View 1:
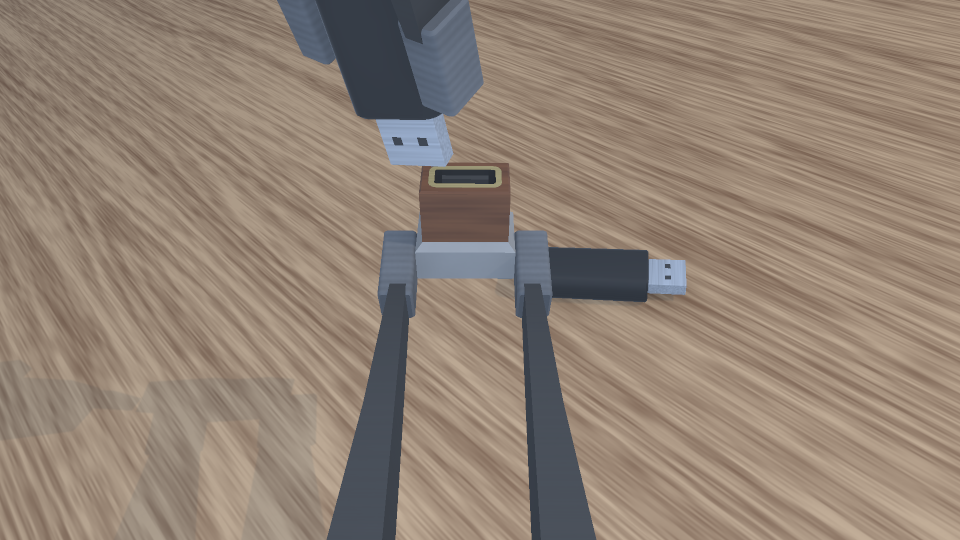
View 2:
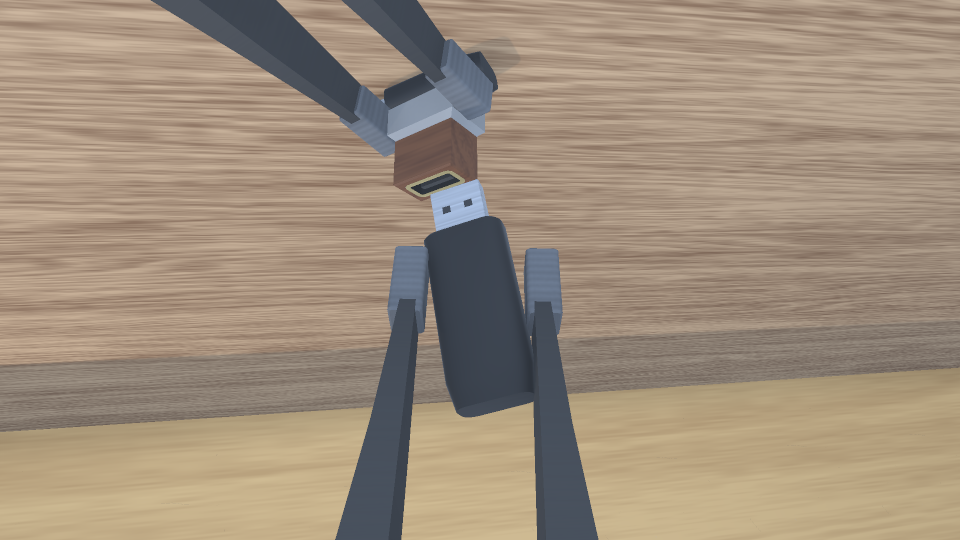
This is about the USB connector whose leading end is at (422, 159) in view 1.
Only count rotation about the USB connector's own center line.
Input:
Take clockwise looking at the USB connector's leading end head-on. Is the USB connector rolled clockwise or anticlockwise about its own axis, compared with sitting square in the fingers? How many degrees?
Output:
Clockwise, 17 deg
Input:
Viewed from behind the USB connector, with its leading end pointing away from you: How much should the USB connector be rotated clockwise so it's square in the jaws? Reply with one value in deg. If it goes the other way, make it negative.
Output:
17
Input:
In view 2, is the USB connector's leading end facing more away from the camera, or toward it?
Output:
Away
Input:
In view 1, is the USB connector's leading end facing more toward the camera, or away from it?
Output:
Away
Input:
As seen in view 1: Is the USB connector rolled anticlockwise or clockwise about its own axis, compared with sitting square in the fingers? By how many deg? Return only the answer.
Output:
Anticlockwise, 17 deg
